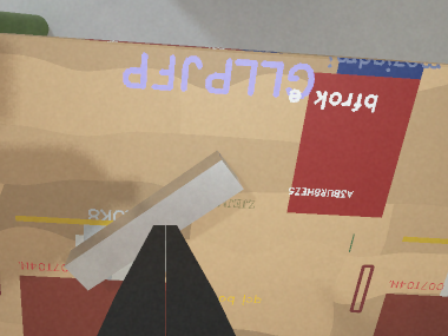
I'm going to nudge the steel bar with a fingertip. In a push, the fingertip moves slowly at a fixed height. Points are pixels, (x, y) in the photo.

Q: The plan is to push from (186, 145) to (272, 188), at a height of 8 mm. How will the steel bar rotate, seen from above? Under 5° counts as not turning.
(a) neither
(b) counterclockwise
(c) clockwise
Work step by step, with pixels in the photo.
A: In the photo, it goes mostly right.
The center of mass is at (151, 221).
The push's line passes above the center of mass.
Pushing right, above the center of mass, turns it clockwise.
Answer: c
